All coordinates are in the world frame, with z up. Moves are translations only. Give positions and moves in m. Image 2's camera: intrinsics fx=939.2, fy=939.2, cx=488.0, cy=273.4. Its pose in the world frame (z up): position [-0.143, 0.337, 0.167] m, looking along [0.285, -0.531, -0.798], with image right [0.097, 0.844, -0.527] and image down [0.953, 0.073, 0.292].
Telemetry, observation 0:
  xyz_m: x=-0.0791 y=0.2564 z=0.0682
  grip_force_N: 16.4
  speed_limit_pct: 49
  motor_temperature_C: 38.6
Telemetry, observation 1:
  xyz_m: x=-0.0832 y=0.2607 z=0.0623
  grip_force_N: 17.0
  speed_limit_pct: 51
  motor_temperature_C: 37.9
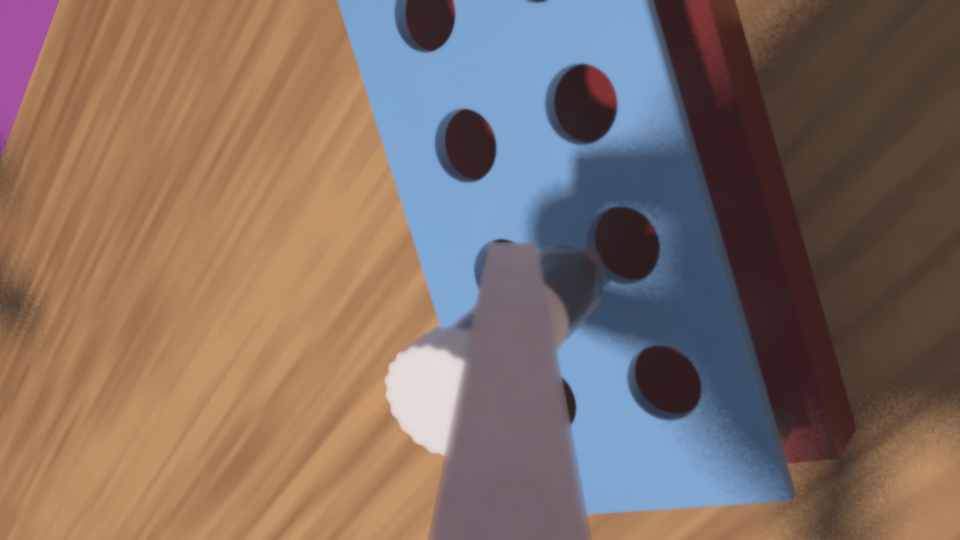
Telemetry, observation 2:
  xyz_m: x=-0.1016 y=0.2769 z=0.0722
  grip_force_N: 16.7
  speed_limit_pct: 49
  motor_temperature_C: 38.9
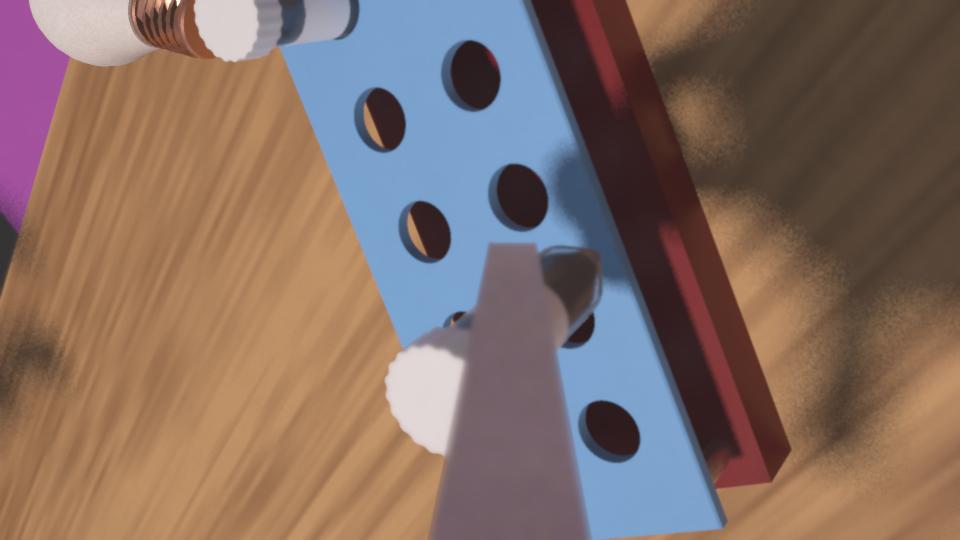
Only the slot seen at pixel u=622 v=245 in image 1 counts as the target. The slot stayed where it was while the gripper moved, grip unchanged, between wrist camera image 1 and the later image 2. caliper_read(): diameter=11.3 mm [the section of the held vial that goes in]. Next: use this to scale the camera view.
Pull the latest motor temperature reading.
38.9 C
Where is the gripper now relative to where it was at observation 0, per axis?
x=-0.0225 y=0.0205 z=0.0040
